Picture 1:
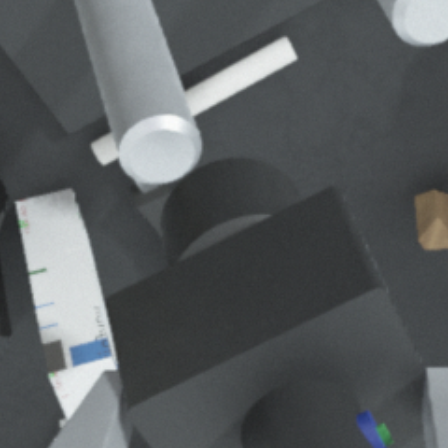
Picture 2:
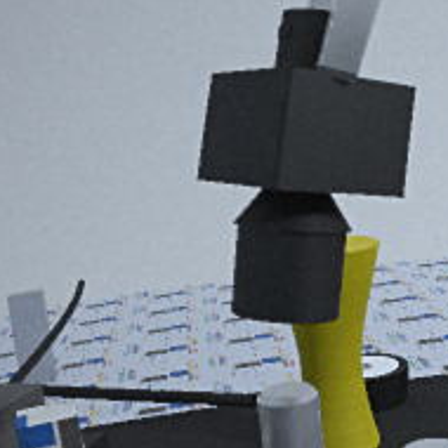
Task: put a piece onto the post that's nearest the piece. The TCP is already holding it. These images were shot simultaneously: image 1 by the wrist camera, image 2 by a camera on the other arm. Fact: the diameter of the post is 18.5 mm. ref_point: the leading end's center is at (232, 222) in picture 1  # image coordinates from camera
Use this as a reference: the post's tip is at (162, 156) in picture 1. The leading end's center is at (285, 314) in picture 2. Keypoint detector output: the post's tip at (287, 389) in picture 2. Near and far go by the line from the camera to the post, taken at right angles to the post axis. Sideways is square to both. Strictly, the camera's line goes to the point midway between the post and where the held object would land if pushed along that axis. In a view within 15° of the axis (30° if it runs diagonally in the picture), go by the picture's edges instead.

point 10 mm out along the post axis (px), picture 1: (171, 185)
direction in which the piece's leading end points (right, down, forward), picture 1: [-0.24, -0.64, 0.73]
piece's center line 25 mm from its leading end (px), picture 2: (293, 223)
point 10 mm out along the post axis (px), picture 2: (283, 356)
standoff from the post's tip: 25.0 mm
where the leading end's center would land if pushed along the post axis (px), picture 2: (292, 399)
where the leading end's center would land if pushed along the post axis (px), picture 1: (206, 148)
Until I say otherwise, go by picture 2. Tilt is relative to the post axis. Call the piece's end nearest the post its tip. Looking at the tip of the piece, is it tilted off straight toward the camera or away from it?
Toward
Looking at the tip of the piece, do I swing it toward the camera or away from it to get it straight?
Away
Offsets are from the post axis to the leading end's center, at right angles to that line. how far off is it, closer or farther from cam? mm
closer, 9.7 mm
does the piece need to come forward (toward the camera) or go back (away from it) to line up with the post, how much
back, 9.7 mm
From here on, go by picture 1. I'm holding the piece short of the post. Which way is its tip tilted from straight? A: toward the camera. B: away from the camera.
B
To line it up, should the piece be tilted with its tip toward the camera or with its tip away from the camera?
Tilt it 10° with its tip toward the camera.
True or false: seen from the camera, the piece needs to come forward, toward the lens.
True
